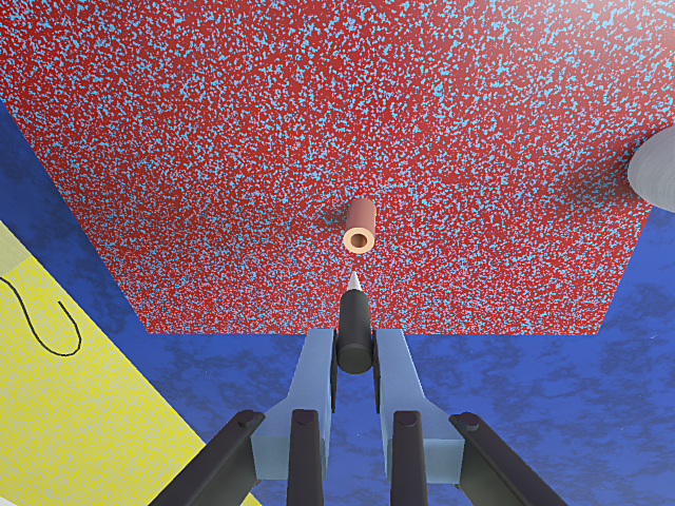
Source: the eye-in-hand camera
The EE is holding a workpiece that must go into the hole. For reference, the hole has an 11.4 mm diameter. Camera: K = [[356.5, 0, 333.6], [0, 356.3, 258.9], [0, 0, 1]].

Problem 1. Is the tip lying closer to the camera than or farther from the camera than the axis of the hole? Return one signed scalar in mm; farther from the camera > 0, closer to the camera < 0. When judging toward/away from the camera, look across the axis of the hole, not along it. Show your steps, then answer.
Tip at x=353, y=272, hole at x=358, y=240
Gap along the axis ≈ 39.6 mm
Pushed straight in, it lands at x=358, y=234
Its miss has a component of 6.1 px closer to the camera
Scale that way ≈ 1.28 px/mm
Offset = 6.1 / 1.28 = 4.8 mm
Answer: -4.8
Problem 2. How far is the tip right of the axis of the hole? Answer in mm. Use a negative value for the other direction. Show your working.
Tip at x=353, y=272, hole at x=358, y=240
Gap along the axis ≈ 39.6 mm
Pushed straight in, it lands at x=358, y=234
Its miss has a component of 0.9 px left
Scale that way ≈ 1.53 px/mm
Offset = 0.9 / 1.53 = 0.6 mm
Answer: -0.6
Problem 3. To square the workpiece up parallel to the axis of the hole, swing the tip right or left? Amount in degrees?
3 degrees right
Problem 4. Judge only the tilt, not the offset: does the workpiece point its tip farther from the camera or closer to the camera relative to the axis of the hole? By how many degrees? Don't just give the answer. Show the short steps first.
If it were straight, the workpiece would be seen about 39° from end-on
It's seen about 23° from end-on
Its back end leans 39 - 23 = 16° closer to the camera, so its tip points farther from the camera
Answer: 16 degrees farther
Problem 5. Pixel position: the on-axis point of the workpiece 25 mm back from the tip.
x=354, y=291
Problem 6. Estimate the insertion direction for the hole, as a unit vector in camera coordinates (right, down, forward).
[0.12, -0.59, 0.80]
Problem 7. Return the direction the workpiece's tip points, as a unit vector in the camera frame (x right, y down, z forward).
[0.05, -0.36, 0.93]
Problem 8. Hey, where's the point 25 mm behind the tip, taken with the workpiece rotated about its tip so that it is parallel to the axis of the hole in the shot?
x=350, y=302
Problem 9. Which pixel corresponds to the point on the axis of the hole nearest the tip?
x=354, y=278
